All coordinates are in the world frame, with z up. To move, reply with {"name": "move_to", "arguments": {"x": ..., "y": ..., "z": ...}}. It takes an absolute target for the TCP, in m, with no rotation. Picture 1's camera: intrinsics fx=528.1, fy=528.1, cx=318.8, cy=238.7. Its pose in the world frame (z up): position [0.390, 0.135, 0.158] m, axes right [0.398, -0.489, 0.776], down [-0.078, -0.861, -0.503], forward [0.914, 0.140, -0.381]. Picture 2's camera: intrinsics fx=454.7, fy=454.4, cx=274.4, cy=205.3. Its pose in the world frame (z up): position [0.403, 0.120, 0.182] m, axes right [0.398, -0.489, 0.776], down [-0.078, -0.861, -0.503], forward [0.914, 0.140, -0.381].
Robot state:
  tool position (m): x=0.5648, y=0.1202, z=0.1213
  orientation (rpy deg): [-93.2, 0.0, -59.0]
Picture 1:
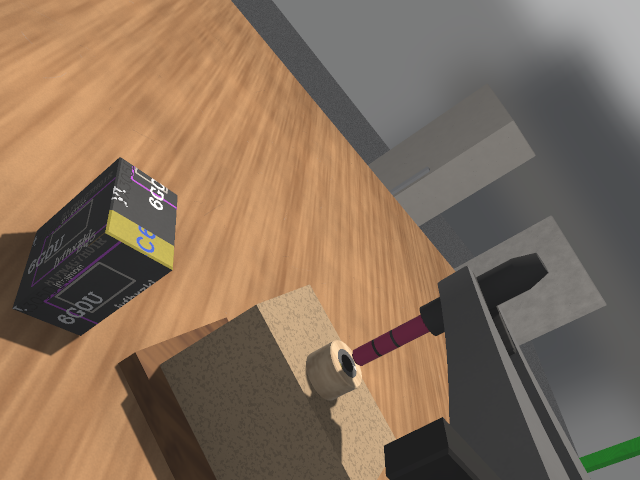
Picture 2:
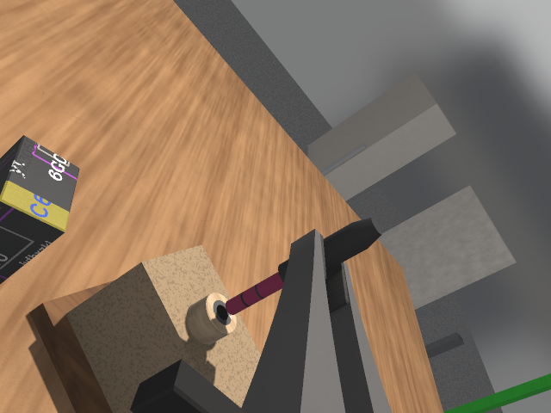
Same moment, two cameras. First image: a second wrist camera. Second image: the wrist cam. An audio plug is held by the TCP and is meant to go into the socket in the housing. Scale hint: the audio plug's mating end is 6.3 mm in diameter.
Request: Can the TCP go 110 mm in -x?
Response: {"name": "move_to", "arguments": {"x": 0.4548, "y": 0.1202, "z": 0.1213}}
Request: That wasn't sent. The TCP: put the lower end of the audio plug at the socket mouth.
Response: {"name": "move_to", "arguments": {"x": 0.5649, "y": 0.1202, "z": 0.1175}}
